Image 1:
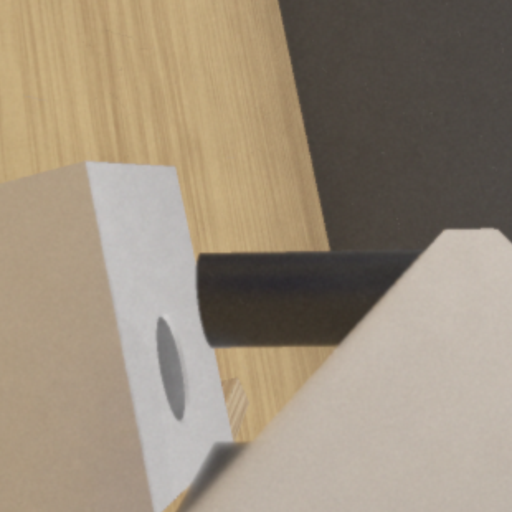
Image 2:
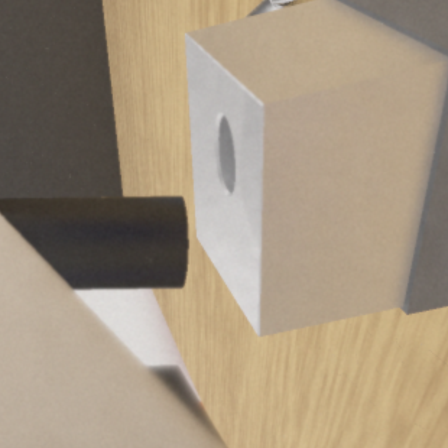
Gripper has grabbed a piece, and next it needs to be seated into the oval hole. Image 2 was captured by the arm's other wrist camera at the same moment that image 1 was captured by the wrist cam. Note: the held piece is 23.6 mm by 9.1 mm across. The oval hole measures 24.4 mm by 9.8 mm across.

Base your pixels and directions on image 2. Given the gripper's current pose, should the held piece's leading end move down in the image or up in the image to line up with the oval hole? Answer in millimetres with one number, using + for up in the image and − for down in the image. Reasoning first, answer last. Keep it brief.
Tip at (181, 242), oval hole at (224, 155)
Gap along the axis ≈ 16.9 mm
Pushed straight in, it lands at (249, 226)
Its miss has a component of 75.2 px down in the image
Scale that way ≈ 4.15 px/mm
Offset = 75.2 / 4.15 = 18.1 mm
Answer: +18.1
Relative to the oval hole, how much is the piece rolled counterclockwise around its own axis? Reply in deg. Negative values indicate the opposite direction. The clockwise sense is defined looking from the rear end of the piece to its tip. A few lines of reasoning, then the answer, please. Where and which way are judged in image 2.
Across its tip, its midline runs from (180, 286) to (181, 197)
Matched to the oval hole, that would run from (172, 275) to (190, 206)
So it's rolled about 25° counterclockwise
Answer: +25
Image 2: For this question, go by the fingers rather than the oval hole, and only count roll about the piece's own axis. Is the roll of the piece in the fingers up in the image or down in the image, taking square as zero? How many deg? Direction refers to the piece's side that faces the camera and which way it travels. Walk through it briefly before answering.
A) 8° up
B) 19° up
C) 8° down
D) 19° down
Across its tip, its midline runs from (180, 286) to (181, 197)
Square in the fingers, that would run from (178, 283) to (184, 199)
So it's rolled about 8° up in the image
Answer: A
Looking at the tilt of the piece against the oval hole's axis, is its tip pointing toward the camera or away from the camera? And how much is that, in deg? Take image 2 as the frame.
8° away
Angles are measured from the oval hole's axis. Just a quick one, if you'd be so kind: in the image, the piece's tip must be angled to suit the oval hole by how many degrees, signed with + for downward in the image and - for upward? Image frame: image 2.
-12°
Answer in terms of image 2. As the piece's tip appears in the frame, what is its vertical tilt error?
Tip tilted down
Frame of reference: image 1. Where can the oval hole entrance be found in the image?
(173, 367)
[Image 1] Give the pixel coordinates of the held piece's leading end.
(207, 301)
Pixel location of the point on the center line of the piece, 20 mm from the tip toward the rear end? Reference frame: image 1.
(298, 300)
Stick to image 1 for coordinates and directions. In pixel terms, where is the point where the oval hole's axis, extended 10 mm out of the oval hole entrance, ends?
(214, 356)
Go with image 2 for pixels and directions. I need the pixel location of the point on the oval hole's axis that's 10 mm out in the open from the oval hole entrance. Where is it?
(185, 165)
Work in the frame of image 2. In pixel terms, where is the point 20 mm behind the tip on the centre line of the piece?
(101, 243)
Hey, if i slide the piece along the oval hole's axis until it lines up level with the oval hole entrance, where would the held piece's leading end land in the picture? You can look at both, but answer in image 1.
(132, 320)
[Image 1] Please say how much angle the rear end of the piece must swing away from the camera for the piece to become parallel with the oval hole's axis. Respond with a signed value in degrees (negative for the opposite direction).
-4
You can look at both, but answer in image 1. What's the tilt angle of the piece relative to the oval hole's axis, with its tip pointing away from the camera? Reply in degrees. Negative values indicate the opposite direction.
-4
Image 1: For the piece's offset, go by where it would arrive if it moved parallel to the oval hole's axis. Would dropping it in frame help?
Yes
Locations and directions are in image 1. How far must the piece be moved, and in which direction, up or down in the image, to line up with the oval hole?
12.3 mm down
